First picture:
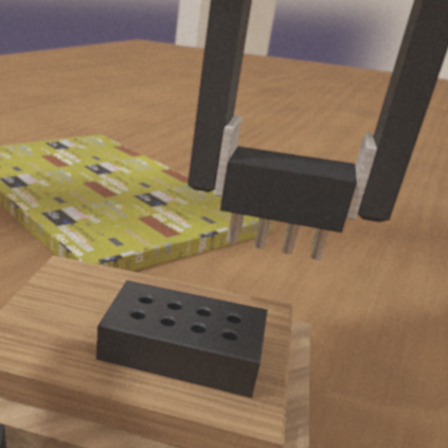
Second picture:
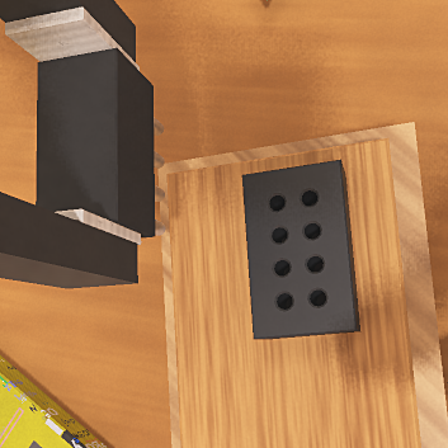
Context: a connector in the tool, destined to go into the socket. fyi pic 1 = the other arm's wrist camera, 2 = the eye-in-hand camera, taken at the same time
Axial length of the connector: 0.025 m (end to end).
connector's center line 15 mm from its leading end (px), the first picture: (285, 195)
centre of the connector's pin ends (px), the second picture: (142, 180)
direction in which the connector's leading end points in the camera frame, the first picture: [-0.06, 0.86, 0.51]

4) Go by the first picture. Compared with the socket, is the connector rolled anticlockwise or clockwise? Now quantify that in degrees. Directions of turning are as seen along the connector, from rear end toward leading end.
clockwise, 2 degrees

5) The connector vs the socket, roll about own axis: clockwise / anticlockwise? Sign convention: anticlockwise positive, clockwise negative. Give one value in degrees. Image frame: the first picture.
-2
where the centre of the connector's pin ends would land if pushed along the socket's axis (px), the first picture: (267, 272)
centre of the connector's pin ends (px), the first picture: (274, 243)
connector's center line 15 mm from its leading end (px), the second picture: (105, 157)

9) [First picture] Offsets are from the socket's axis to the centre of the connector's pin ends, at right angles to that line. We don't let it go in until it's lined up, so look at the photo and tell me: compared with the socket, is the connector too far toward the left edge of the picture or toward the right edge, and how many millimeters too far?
Toward the right edge, 20.0 mm

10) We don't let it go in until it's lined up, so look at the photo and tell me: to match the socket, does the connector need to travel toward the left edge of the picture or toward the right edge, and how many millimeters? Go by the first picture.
Toward the left edge, 20.0 mm

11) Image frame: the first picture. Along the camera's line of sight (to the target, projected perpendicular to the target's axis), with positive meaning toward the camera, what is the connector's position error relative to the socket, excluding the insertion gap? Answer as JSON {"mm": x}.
{"mm": -32.7}
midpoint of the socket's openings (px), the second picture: (296, 249)
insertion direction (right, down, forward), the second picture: [0.21, 0.09, 0.97]
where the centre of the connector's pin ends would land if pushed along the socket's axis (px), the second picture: (162, 192)

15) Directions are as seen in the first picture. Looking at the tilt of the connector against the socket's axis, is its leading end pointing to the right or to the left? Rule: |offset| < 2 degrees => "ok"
ok
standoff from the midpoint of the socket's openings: 9.8 mm
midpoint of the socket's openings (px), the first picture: (186, 316)
